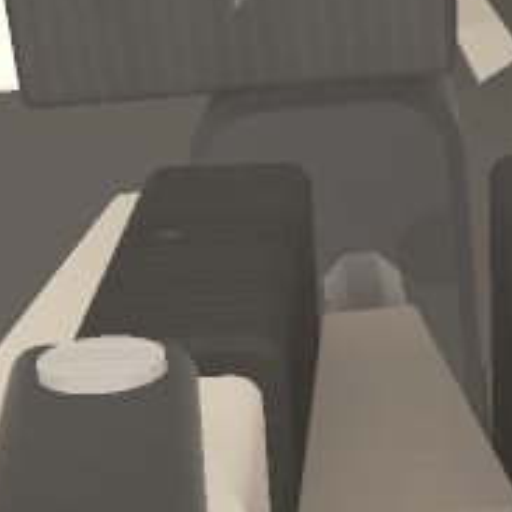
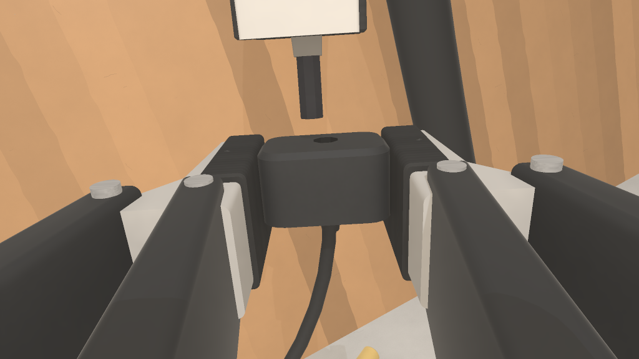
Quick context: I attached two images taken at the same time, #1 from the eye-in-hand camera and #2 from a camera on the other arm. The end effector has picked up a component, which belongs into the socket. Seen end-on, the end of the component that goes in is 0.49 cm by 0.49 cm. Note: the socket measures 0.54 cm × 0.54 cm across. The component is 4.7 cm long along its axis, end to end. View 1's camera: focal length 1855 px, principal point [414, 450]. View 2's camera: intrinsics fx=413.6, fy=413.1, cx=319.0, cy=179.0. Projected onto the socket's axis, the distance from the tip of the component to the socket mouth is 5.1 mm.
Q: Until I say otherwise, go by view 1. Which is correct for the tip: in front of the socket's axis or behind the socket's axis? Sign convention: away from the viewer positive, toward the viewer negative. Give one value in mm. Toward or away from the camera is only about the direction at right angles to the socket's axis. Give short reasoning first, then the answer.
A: View 1: tip at [362, 288], socket at [365, 303]
View 2: tip at [312, 117], socket at [325, 139]
Let g be the gap along the axis, d the offset away from view 1's camera, and s the offset to the right in view 1
s ≈ -0.2 mm
In view 1 it looks -0.9 mm out along the axis: 0.32 g + 0.95 d = -0.9
In view 2 it looks 5.0 mm out along the axis: 0.97 g - 0.03 d + 0.23 s = 5.0
Solving: g = 5.1 mm, d = -2.7 mm
Final answer: -2.7
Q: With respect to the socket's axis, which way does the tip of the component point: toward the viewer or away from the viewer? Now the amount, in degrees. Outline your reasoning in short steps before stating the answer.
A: If it were straight, the component would be seen about 18° from end-on
It's seen about 18° from end-on
Its back end leans 18 - 18 = 0°
Final answer: 0 degrees
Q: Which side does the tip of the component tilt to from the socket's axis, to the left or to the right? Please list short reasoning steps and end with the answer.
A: Tip at [362, 288]
30 mm back along its center line: [393, 473]
If it were straight, that would be at [356, 477]
The difference has a component of 37.3 px to the right
At about 20.18 px/mm, that's 37.3 / 20.18 = 1.8 mm
Its back end leans asin(1.8 / 30) = 3° that way, so its tip points to the left
Final answer: Left
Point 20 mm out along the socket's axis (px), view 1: [362, 414]
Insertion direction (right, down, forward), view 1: [-0.02, -0.39, 0.92]
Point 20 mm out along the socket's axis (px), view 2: [320, 46]
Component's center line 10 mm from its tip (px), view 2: [309, 71]
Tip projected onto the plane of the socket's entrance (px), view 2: [313, 140]
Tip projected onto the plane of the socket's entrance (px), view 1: [363, 264]
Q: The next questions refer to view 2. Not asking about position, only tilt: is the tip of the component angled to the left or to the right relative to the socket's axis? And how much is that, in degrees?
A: 0 degrees
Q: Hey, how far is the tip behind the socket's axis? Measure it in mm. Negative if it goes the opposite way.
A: +0.2
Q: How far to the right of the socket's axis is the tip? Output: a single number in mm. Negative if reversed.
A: -2.7
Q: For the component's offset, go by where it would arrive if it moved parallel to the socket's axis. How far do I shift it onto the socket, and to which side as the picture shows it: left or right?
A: 2.7 mm to the right
